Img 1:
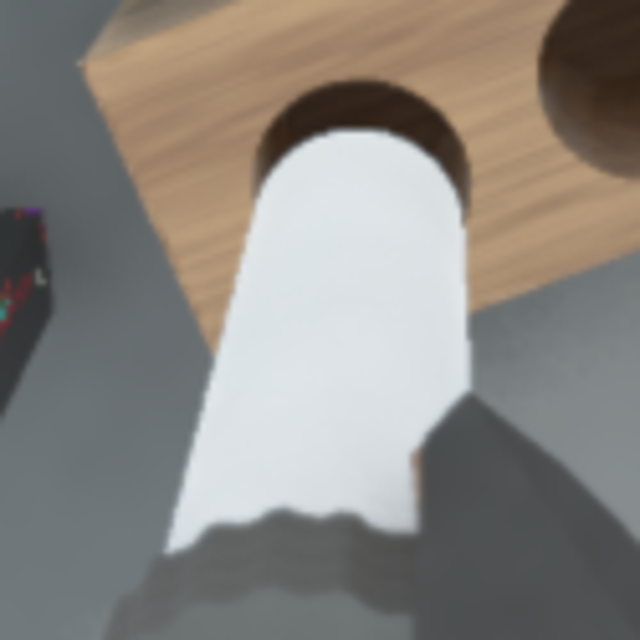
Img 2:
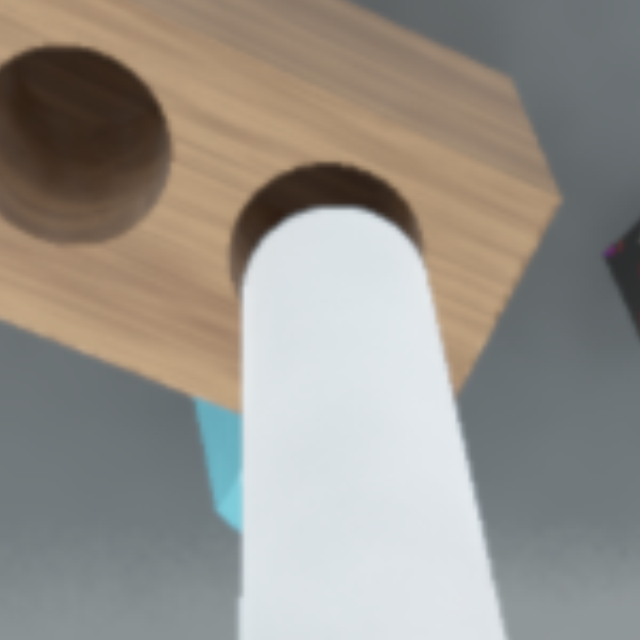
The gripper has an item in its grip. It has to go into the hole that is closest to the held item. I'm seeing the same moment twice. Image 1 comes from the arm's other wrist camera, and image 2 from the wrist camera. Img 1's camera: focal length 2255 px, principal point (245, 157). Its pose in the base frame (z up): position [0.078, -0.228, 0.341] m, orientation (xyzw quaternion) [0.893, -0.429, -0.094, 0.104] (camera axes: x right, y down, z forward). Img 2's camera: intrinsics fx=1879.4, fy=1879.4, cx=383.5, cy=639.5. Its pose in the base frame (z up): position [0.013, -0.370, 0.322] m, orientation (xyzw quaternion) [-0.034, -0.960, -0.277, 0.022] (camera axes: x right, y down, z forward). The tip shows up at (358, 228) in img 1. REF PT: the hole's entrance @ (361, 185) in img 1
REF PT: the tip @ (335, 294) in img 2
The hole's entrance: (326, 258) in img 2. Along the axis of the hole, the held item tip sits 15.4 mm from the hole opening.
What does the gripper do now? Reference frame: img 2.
It's lined up and straight, so push it straight in.
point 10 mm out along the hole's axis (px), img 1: (358, 208)
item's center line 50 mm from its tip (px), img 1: (342, 374)
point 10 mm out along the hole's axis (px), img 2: (329, 284)
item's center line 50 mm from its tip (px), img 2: (352, 459)
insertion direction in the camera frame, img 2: [-0.06, -0.53, 0.85]
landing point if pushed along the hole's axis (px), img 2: (331, 254)
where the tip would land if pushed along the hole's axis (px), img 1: (361, 192)

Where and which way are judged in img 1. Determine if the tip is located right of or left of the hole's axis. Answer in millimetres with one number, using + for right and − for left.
0.2
